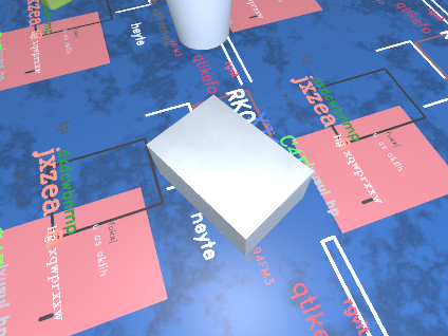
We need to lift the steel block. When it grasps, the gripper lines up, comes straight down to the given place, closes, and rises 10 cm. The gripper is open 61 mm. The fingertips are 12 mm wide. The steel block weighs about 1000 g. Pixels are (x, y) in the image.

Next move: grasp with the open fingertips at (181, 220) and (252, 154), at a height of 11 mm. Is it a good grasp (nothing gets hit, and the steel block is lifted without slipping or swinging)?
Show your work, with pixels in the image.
Way in: a finger hits the steel block at (263, 139).
Answer: No
